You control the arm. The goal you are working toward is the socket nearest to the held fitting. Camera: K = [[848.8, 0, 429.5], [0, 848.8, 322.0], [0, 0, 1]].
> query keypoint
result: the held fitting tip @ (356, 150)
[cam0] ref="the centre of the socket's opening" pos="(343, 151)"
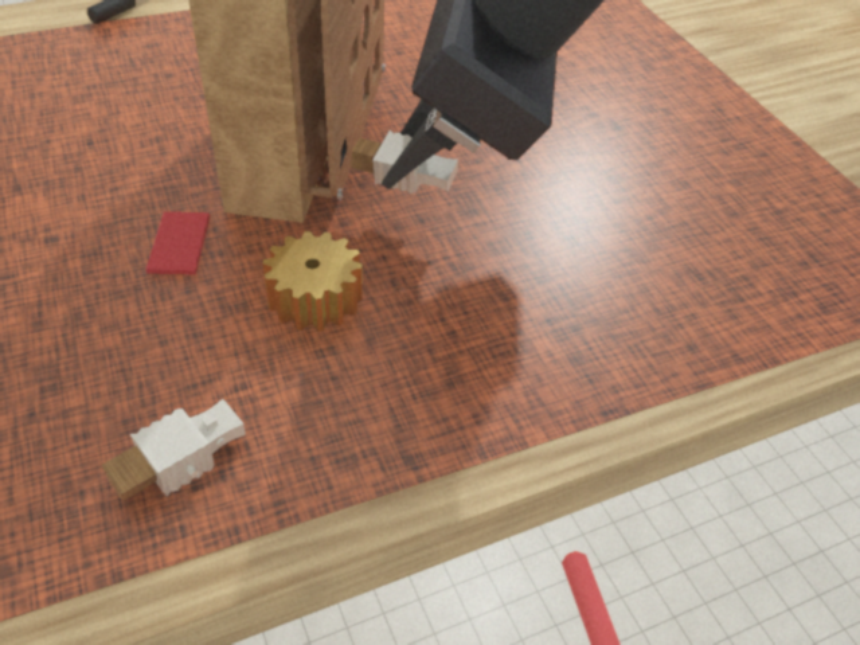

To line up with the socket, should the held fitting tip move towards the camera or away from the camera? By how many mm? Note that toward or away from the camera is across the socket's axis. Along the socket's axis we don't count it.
Hard to tell from this view: probably between 6.0 mm towards and 10.0 mm away. I'd look again from closer, or from another side.
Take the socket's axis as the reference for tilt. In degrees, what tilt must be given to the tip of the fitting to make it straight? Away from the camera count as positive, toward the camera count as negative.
-10°
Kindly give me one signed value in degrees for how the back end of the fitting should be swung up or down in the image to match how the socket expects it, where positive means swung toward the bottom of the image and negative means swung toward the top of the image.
-7°
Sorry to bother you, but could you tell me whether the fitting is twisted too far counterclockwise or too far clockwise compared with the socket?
Counterclockwise
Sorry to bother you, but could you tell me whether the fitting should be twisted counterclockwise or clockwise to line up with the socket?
Clockwise
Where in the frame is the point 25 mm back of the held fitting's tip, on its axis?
(399, 161)
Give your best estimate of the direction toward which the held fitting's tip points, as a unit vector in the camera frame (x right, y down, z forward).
[-0.94, -0.28, 0.20]
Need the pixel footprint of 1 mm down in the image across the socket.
1.9
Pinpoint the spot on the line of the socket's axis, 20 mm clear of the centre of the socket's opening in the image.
(379, 156)
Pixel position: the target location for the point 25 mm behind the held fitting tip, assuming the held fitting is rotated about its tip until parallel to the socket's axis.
(401, 156)
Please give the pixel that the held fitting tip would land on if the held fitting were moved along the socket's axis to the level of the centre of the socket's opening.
(344, 149)
